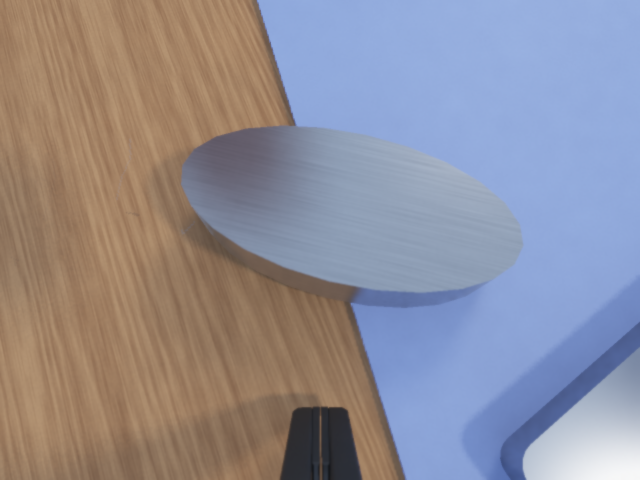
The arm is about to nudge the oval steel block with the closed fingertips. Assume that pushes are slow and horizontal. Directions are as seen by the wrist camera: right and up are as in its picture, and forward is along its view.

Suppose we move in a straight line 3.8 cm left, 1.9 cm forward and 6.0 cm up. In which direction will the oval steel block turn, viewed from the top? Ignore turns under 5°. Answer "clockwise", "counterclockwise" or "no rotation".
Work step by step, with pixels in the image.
The push goes from [320, 413] to [176, 161].
In the image, it goes mostly up.
The center of mass is at [345, 219]. Projected to the push's height, it's at [344, 226].
The push's line passes left of the center of mass.
Pushing up, left of the center of mass, turns it clockwise.
Answer: clockwise
